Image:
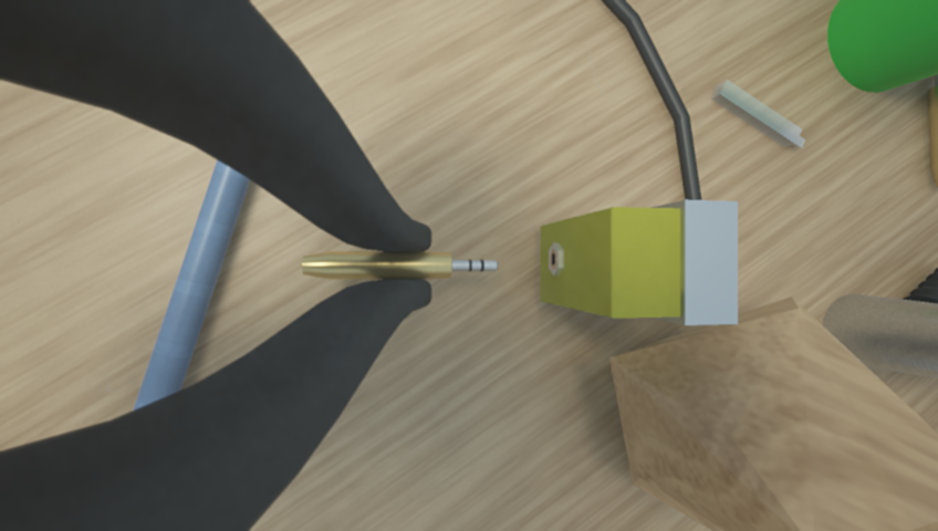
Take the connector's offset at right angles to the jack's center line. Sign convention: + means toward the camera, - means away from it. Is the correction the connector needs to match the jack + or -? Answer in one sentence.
The correction is +.
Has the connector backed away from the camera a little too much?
Yes
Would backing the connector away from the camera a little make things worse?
Yes
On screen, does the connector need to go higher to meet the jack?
Yes
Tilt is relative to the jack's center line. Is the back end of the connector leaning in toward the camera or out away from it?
toward
